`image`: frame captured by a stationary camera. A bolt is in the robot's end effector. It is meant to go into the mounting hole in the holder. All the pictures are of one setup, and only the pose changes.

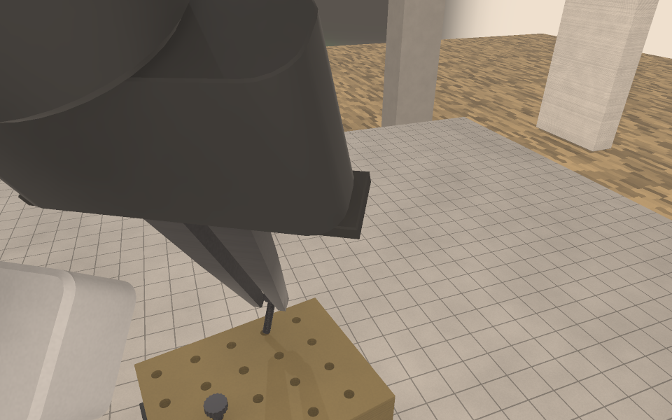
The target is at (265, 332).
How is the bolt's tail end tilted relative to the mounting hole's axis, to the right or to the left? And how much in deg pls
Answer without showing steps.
14° right
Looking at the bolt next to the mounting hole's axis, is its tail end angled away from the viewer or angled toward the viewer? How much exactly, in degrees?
13° away
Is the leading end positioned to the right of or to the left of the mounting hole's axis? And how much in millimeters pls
0.6 mm right

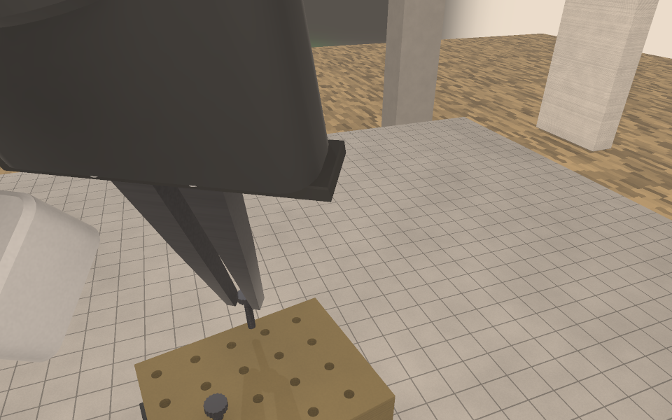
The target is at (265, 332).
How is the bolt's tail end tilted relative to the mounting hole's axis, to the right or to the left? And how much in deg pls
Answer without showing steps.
3° left
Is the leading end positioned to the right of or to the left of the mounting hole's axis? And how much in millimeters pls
6.2 mm left

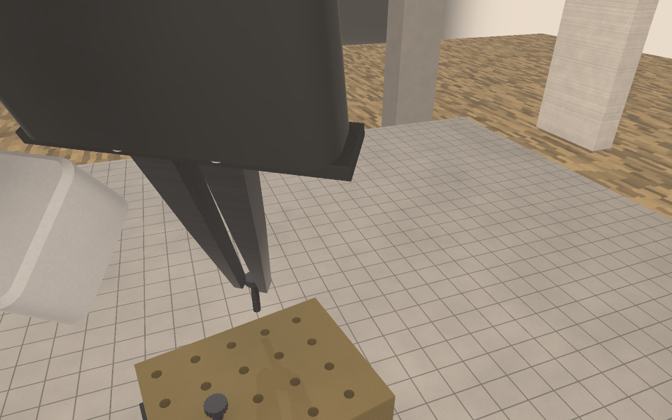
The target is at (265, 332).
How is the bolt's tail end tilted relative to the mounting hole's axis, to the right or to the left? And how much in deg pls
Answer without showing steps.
0°
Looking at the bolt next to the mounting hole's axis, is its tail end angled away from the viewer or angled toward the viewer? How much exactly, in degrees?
0°
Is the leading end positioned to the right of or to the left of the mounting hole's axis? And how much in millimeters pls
2.8 mm left
